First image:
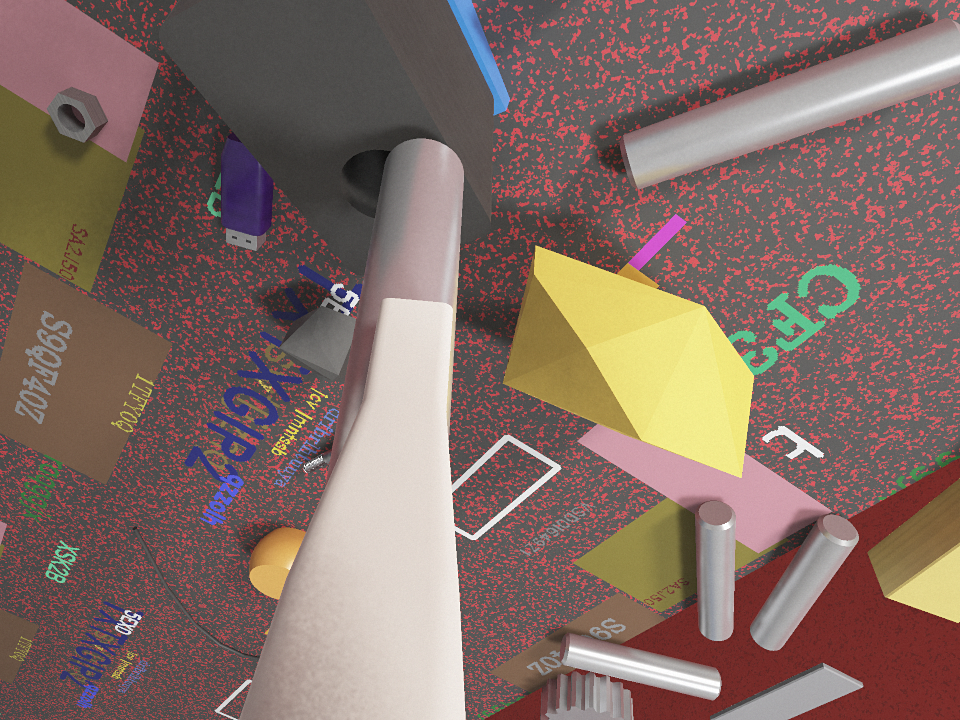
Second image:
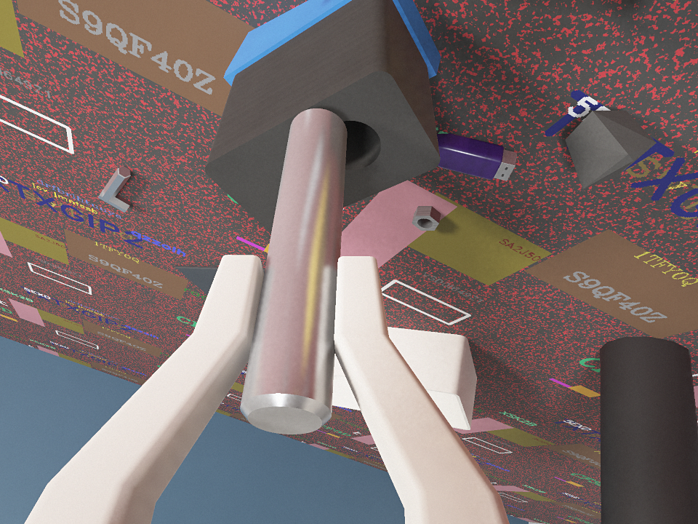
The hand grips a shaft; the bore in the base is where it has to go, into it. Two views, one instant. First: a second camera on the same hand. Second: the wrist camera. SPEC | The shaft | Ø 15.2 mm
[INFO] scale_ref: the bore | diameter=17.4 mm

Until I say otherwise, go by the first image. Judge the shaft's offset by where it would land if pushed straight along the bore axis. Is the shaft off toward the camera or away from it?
toward
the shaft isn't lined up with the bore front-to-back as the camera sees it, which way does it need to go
back, away from the camera
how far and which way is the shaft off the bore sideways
7.6 mm right
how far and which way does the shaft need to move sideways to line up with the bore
7.6 mm left
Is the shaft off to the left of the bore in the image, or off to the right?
It's off to the right.
